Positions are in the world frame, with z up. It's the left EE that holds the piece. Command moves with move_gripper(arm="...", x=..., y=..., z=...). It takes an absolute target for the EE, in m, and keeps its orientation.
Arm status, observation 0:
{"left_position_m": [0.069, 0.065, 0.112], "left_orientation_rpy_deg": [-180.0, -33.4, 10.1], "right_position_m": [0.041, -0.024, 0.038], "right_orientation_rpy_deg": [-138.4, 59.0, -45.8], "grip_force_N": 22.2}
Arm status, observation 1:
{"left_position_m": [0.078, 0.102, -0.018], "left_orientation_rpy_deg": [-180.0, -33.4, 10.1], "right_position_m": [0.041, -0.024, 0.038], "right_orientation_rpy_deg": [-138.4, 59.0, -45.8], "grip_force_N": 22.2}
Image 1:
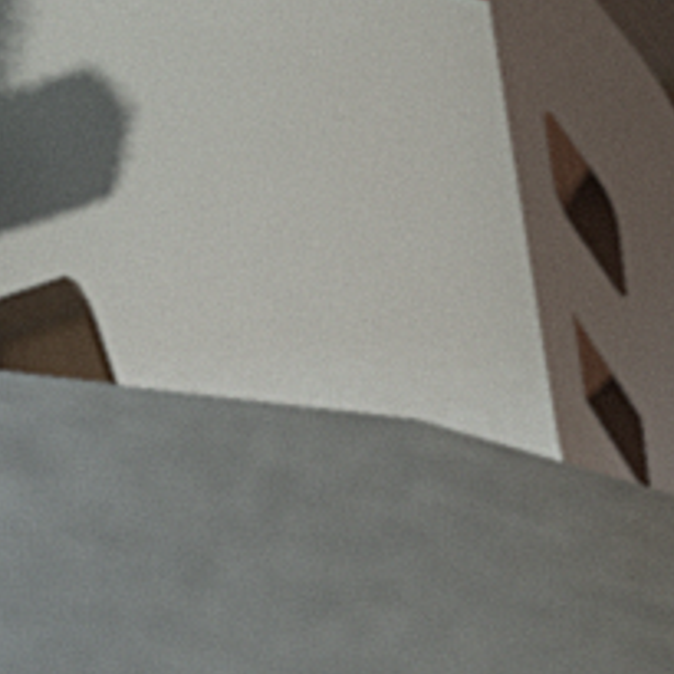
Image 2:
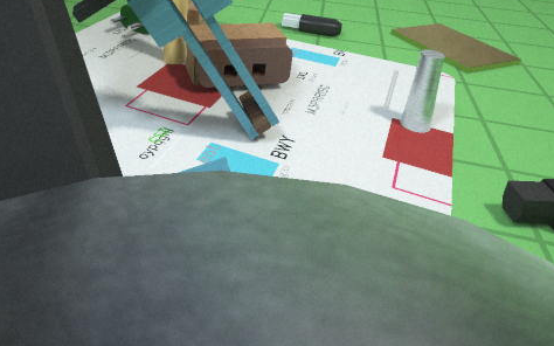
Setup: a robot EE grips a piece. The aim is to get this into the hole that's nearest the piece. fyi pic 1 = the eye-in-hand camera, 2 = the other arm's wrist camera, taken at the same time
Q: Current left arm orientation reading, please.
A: [-180.0, -33.4, 10.1]

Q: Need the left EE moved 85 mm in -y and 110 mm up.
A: move_gripper(arm="left", x=0.078, y=0.017, z=0.092)

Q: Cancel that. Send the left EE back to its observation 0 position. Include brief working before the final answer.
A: Now at [0.078, 0.102, -0.018]
Move by [-0.009, -0.037, 0.130]
x: 0.078 - 0.009 = 0.069
y: 0.102 - 0.037 = 0.065
z: -0.018 + 0.130 = 0.112
Final answer: move_gripper(arm="left", x=0.069, y=0.065, z=0.112)
